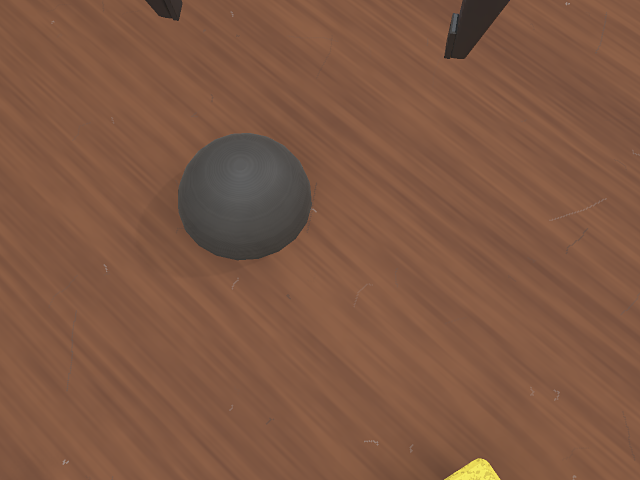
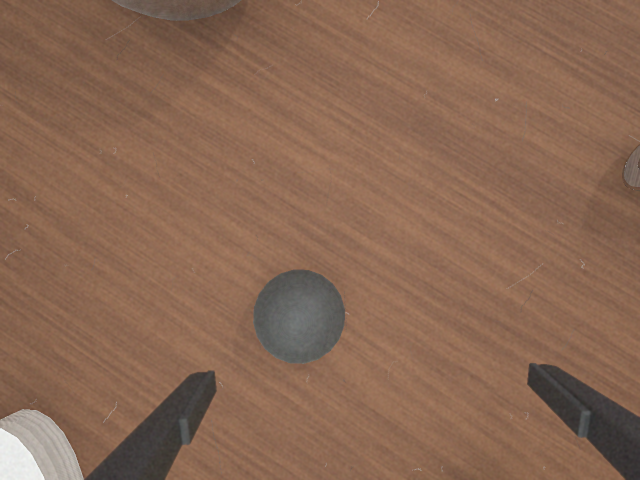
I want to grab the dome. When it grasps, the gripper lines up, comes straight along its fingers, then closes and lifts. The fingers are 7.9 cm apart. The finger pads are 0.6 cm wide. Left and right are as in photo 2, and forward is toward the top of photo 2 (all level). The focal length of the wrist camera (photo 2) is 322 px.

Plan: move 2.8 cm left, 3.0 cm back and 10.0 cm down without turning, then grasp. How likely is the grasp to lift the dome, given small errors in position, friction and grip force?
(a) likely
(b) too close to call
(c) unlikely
c
